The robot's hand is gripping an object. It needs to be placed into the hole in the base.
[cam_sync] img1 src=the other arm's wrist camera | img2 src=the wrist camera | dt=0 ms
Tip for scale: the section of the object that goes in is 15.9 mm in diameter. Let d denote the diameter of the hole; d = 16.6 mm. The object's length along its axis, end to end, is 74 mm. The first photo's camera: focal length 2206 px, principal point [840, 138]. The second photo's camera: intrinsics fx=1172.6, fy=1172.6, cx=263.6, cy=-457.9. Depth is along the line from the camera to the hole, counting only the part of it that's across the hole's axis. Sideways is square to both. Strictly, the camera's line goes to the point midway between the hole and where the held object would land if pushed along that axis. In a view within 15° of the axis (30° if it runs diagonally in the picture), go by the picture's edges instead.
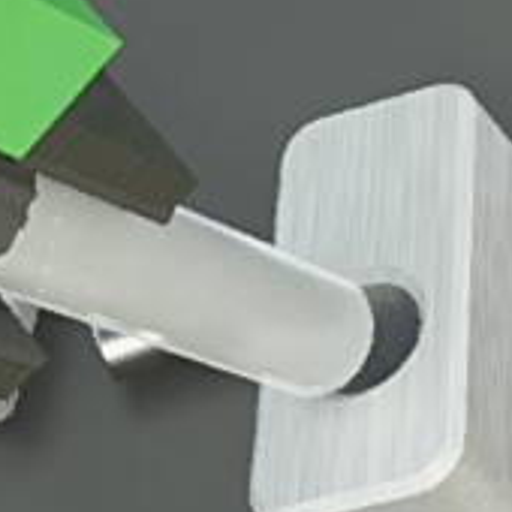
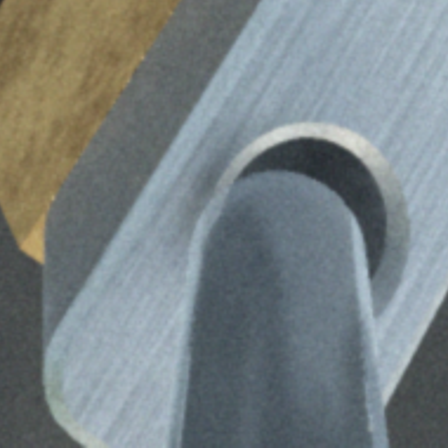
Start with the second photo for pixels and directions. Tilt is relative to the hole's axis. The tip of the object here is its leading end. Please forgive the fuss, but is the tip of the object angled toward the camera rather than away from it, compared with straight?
Yes
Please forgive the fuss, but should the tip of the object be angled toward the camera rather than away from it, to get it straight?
No
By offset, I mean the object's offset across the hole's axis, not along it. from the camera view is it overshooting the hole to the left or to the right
to the left
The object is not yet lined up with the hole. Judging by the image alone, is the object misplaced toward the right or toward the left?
Toward the left
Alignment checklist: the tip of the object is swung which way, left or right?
right
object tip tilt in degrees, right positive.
15
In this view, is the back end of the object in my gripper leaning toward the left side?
Yes
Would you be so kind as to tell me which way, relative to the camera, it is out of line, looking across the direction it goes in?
Toward the camera
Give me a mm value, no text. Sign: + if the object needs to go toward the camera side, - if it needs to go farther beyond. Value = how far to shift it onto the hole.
-2
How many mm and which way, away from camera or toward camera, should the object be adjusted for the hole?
2 mm away from the camera.
